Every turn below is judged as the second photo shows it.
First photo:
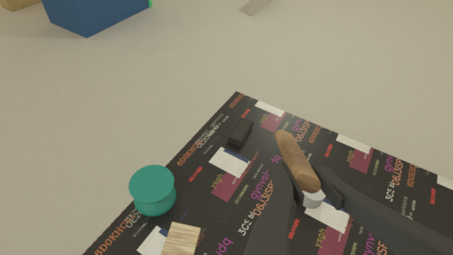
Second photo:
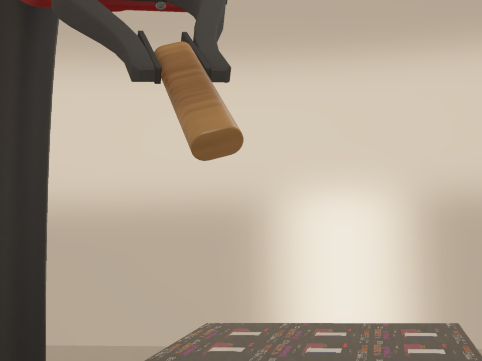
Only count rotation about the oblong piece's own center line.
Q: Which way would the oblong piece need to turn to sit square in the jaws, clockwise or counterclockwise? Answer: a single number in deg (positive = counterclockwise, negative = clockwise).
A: -15.5
